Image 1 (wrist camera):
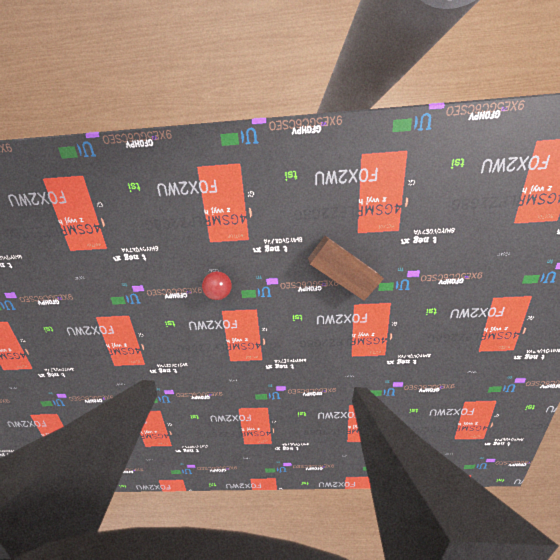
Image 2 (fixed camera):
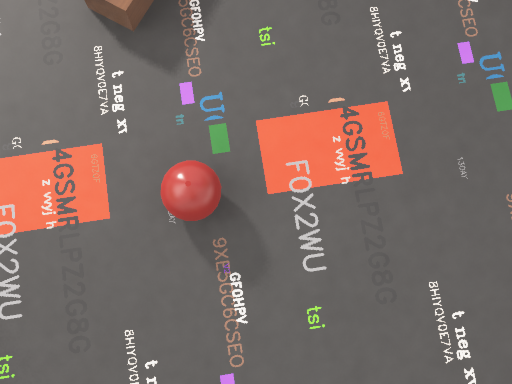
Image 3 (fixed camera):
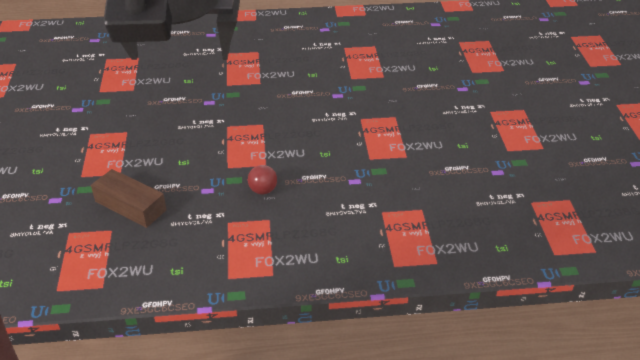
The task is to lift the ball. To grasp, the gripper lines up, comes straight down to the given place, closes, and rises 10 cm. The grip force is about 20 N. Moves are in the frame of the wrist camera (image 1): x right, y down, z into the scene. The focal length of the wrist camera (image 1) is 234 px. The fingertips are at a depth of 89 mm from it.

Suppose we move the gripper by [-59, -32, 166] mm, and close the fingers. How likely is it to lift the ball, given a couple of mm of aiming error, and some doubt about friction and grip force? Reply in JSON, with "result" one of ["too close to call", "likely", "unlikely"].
{"result": "likely"}
